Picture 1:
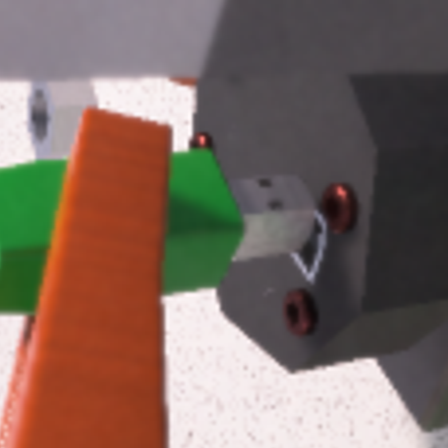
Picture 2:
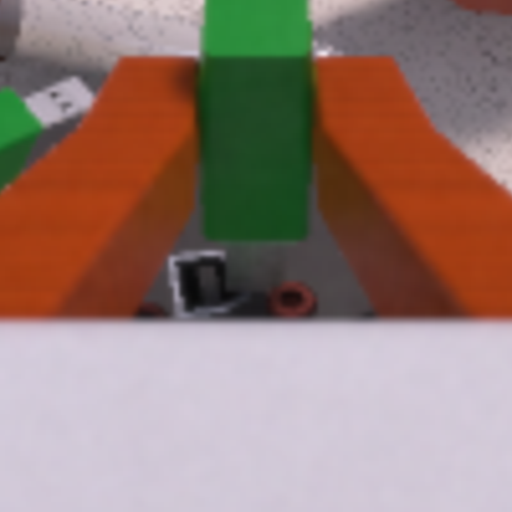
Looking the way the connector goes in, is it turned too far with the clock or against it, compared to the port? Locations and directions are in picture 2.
With it
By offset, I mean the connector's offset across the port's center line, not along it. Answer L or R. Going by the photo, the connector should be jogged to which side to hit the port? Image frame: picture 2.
L
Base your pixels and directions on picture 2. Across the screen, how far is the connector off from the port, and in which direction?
5.7 mm to the right
